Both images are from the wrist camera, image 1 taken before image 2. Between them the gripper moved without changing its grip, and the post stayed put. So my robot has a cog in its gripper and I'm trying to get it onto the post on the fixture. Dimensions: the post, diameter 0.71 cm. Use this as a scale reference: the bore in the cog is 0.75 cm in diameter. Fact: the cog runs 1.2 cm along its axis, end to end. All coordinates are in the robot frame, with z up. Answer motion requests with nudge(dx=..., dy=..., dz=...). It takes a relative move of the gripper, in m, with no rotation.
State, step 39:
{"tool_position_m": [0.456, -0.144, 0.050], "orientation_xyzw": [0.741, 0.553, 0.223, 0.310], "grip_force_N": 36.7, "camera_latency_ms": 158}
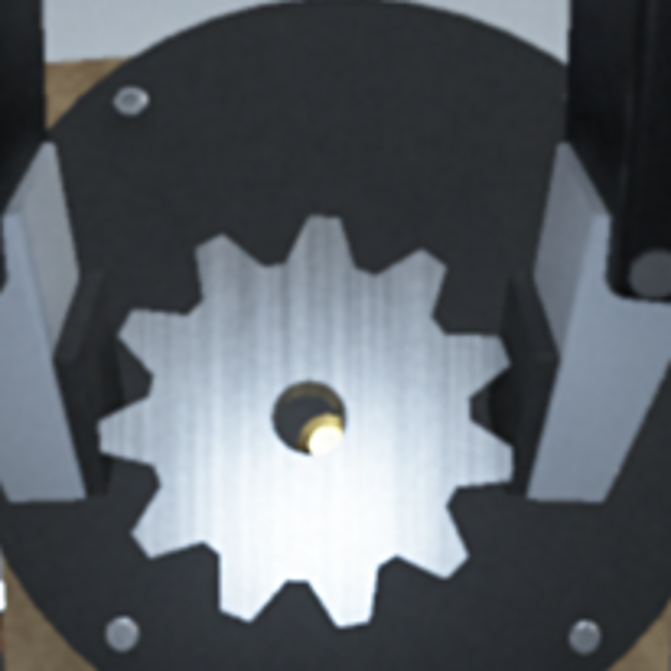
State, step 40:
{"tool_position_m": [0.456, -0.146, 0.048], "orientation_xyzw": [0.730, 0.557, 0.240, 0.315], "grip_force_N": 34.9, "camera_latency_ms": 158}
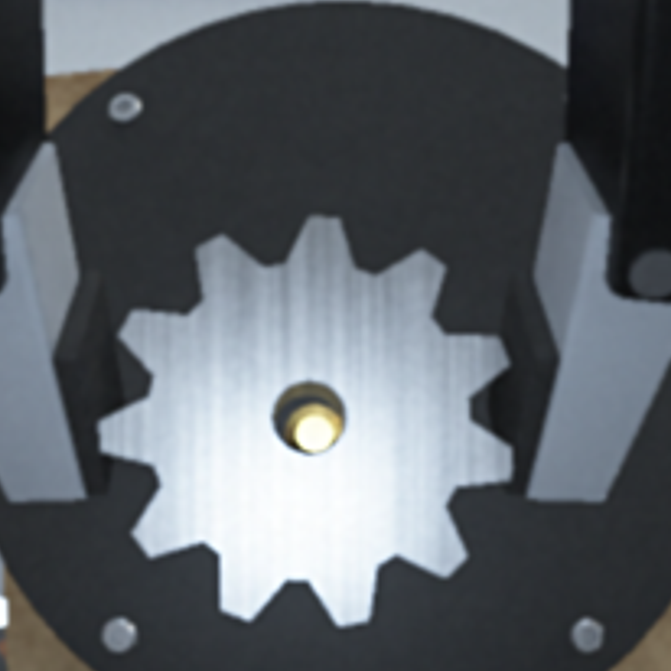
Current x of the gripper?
0.456 m
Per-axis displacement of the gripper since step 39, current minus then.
[0.000, -0.002, -0.002]
